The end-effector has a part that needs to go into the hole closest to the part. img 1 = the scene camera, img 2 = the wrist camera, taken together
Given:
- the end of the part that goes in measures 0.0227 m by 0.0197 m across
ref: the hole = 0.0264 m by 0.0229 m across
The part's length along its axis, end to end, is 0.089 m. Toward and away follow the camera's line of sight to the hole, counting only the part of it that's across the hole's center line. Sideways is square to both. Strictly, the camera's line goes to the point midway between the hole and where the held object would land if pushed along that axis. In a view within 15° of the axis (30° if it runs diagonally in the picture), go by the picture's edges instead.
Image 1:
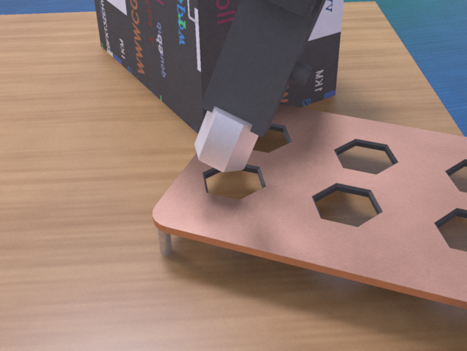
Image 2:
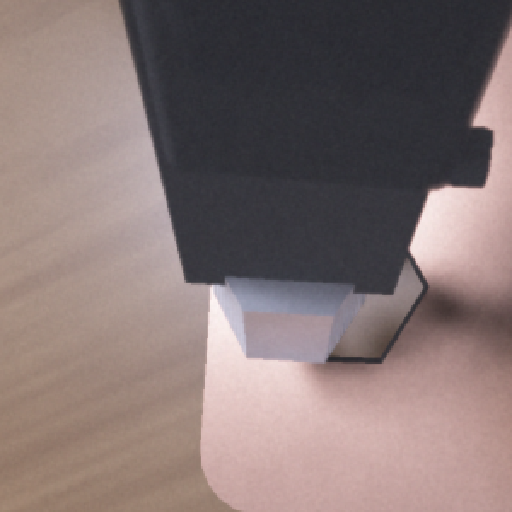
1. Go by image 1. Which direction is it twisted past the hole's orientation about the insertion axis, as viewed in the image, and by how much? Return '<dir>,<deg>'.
counterclockwise,2

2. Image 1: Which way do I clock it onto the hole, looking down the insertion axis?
Clockwise

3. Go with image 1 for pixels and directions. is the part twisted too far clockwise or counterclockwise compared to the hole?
counterclockwise

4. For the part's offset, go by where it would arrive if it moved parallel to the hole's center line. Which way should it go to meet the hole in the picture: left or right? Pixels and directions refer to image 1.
Right

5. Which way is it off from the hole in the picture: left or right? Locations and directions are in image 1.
Left

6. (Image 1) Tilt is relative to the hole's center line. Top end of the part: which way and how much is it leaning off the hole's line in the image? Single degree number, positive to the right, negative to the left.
22°

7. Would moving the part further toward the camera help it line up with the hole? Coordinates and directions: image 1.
No

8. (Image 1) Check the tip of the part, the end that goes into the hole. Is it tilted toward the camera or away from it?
Toward the camera

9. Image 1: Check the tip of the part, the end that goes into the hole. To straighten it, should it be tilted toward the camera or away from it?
Away from it
